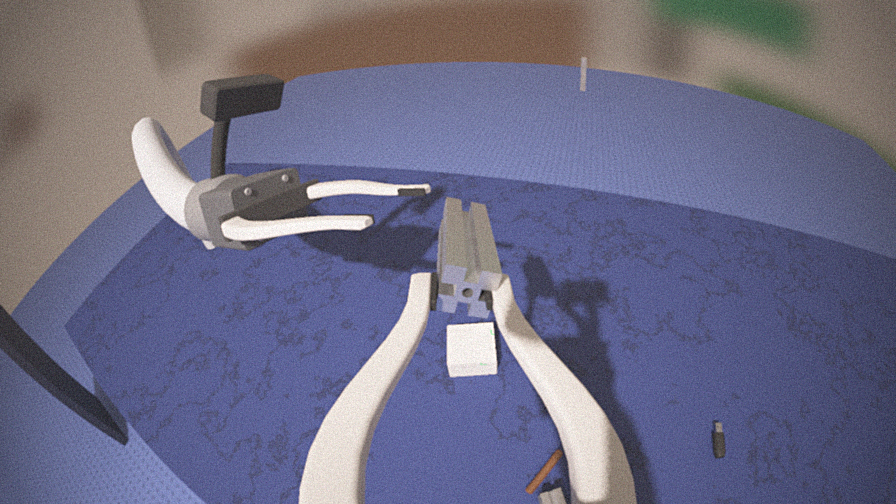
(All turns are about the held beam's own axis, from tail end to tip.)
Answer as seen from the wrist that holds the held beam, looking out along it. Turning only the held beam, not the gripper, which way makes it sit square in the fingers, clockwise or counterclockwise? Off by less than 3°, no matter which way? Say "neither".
Counterclockwise
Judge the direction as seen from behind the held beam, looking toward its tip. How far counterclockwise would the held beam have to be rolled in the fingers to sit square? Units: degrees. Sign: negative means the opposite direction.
+12
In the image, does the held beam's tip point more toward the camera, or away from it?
Away
